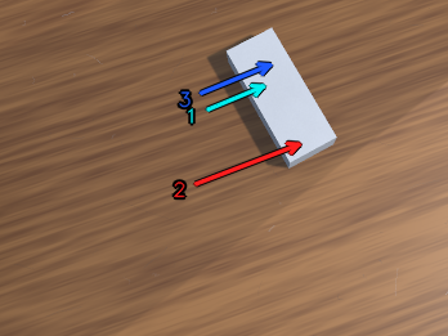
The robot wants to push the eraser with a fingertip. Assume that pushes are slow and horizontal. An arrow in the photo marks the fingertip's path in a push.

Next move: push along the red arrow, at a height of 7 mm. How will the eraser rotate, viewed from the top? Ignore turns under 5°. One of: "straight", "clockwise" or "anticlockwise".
anticlockwise
